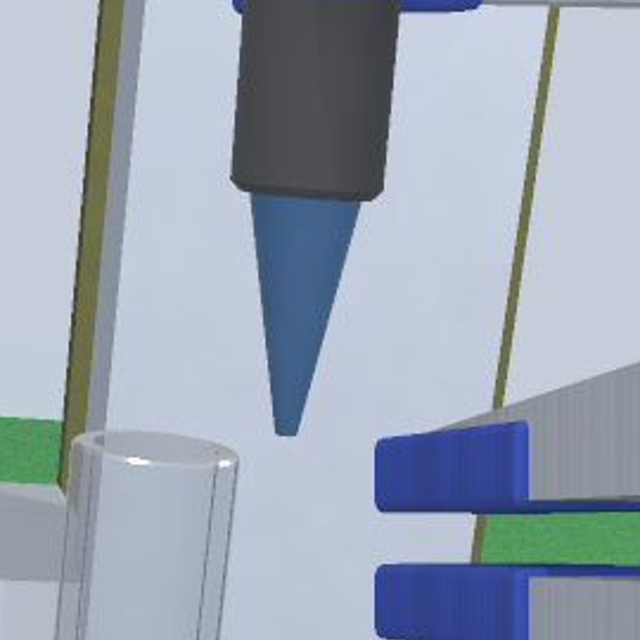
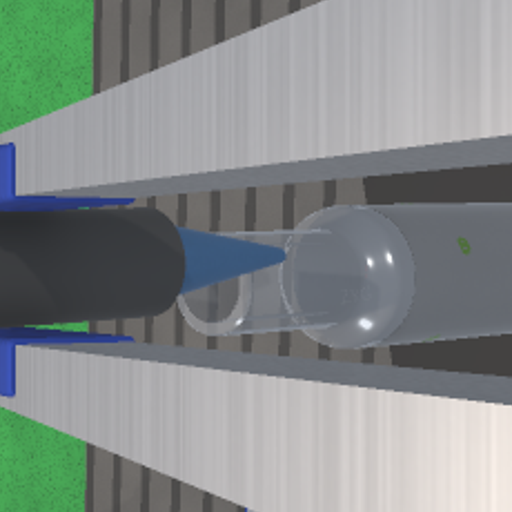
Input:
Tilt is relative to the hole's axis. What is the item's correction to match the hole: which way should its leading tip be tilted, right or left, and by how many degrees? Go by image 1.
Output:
Left, 2 degrees
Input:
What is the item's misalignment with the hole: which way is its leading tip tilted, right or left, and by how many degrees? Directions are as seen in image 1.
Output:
Right, 2 degrees
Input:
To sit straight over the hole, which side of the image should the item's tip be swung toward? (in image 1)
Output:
Left
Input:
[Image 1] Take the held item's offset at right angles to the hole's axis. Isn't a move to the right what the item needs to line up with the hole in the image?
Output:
No
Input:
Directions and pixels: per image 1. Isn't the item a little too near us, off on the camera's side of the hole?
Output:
No
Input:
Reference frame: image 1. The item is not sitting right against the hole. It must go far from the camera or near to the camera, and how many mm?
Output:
Near to the camera, by 9.3 mm.
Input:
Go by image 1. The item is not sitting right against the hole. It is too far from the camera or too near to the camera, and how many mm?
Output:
Too far from the camera, by 9.3 mm.
